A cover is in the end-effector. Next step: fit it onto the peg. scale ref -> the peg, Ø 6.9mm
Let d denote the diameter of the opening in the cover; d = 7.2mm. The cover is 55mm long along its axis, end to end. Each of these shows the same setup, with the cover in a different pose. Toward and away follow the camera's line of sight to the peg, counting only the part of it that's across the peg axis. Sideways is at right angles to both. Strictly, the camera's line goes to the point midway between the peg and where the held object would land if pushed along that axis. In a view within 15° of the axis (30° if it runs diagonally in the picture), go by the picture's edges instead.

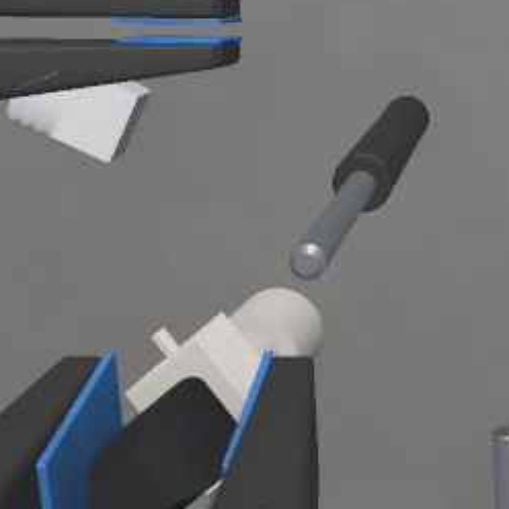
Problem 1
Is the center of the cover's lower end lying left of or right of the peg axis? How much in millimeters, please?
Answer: 1.1 mm right
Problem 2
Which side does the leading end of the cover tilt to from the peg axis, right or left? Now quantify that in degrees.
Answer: 4 degrees right

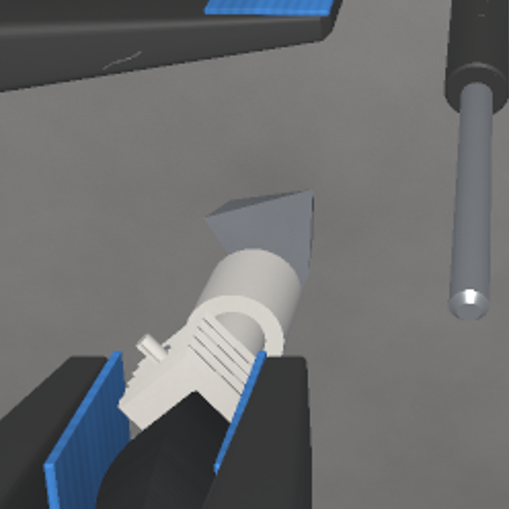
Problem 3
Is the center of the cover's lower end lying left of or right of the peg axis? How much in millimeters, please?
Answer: 34.5 mm left
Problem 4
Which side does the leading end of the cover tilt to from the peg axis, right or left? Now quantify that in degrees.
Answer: 2 degrees right

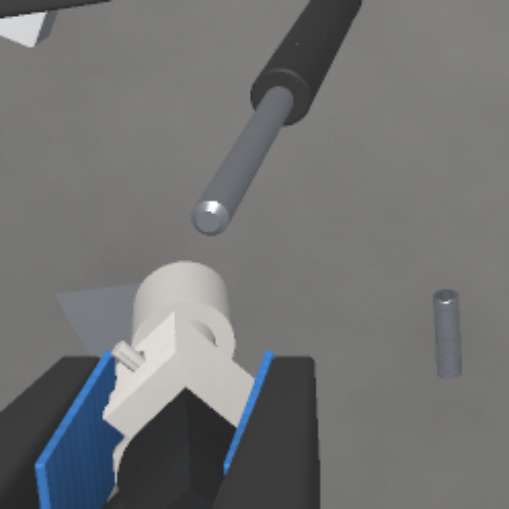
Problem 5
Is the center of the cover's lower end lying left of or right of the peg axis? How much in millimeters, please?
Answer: 2.9 mm right
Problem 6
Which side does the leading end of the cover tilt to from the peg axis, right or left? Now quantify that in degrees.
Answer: 13 degrees left

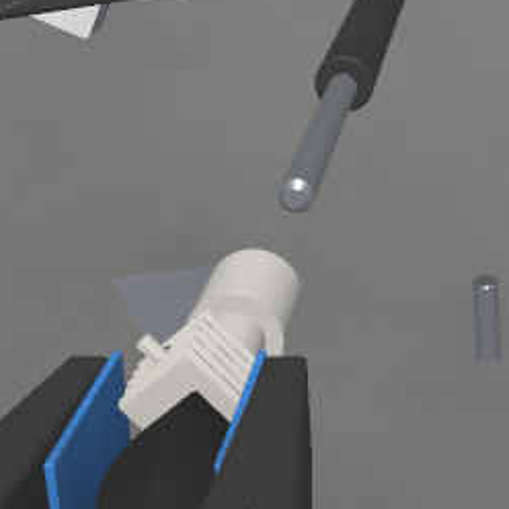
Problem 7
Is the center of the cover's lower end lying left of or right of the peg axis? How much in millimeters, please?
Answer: 0.0 mm
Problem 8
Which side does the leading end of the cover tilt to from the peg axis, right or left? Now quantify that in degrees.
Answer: 0 degrees
